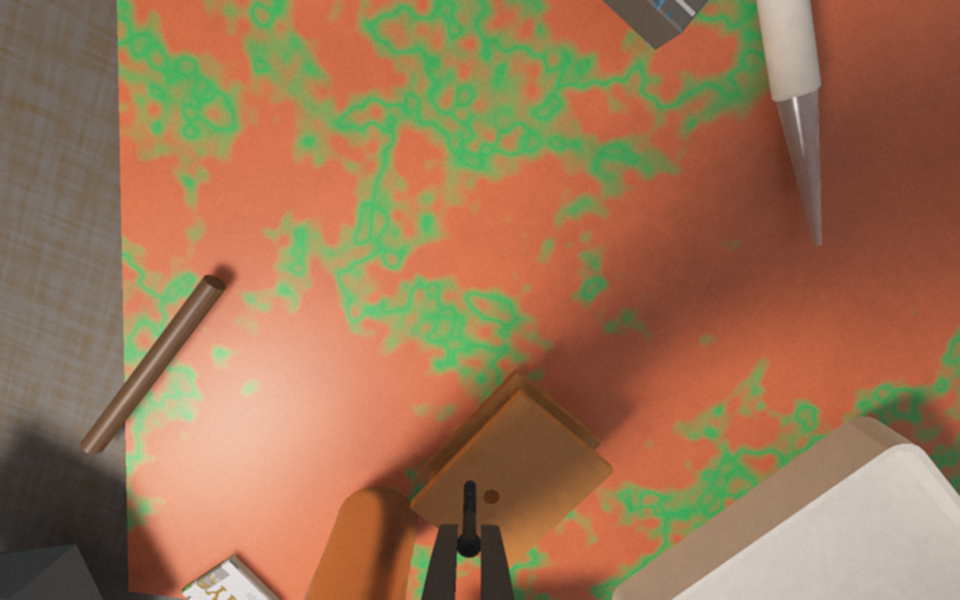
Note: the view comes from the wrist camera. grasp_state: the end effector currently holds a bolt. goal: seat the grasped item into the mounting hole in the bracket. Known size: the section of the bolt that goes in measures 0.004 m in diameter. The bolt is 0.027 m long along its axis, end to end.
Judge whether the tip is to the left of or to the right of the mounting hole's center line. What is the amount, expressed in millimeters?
Left, 7 mm

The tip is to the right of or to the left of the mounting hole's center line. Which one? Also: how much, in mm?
Left, 7 mm

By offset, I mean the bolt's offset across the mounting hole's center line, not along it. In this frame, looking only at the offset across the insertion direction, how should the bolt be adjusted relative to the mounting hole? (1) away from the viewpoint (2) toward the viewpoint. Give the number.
1

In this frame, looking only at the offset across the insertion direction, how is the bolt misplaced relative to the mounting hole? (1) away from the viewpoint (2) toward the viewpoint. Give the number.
2

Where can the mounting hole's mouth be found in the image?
(491, 496)

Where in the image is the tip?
(470, 485)

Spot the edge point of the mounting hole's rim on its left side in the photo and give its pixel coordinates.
(483, 497)

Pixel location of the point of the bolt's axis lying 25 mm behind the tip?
(469, 543)

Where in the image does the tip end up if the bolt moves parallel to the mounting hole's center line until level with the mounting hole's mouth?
(470, 473)

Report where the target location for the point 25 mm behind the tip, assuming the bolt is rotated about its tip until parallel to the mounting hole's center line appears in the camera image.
(469, 543)

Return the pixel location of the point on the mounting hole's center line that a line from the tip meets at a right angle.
(491, 509)
